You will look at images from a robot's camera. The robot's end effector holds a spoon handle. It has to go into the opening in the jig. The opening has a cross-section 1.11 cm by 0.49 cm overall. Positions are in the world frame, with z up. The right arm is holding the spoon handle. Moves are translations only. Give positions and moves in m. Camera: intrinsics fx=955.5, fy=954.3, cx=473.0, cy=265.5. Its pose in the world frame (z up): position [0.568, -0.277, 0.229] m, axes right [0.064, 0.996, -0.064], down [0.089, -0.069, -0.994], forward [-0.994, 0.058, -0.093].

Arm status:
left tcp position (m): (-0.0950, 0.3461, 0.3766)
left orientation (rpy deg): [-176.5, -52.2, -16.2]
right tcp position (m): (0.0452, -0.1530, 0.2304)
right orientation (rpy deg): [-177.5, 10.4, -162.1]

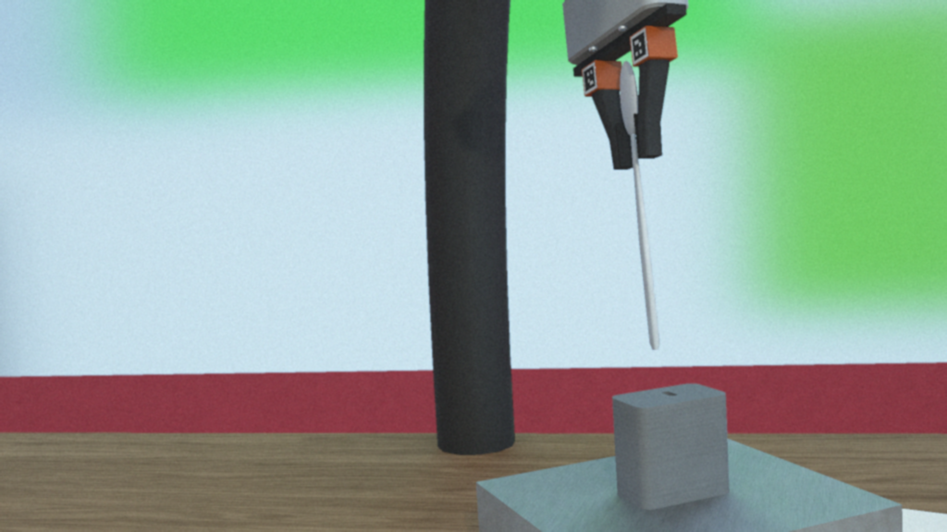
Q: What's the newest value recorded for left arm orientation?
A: [-176.5, -52.2, -16.2]
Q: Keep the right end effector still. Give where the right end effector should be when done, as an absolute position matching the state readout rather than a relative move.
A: (0.0452, -0.1530, 0.2304)
